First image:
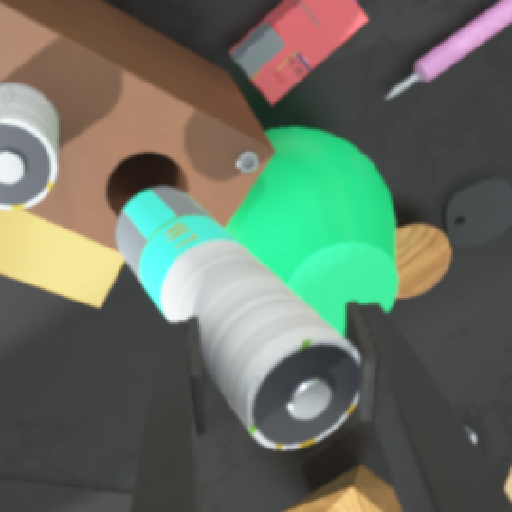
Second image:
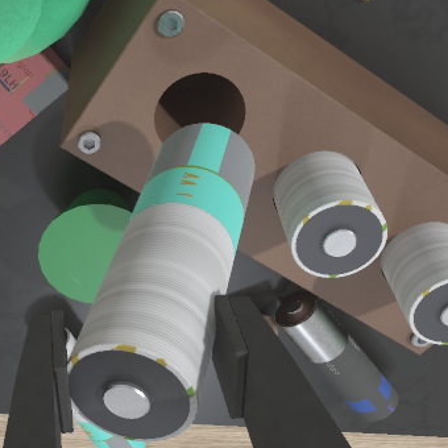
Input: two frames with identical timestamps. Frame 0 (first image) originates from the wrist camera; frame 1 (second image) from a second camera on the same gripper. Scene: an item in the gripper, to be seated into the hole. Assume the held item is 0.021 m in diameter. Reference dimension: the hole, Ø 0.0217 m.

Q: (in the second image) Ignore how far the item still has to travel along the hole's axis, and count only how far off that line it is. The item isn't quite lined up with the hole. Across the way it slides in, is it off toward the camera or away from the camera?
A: away
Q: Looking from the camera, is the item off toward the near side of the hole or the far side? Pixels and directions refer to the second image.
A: Far side
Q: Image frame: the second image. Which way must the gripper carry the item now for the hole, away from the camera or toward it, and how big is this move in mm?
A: Toward the camera, 1.0 mm.
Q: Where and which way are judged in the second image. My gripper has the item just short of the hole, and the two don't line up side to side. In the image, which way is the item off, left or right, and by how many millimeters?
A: Left, 0.9 mm
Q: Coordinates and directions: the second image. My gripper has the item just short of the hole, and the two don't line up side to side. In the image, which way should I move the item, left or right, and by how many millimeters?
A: Right, 0.9 mm
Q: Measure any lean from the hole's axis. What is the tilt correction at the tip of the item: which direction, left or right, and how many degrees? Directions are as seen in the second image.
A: Left, 15°
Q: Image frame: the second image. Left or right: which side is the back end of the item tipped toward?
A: Left
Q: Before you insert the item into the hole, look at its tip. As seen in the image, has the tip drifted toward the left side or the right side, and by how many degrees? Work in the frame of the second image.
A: The right side, 15 degrees
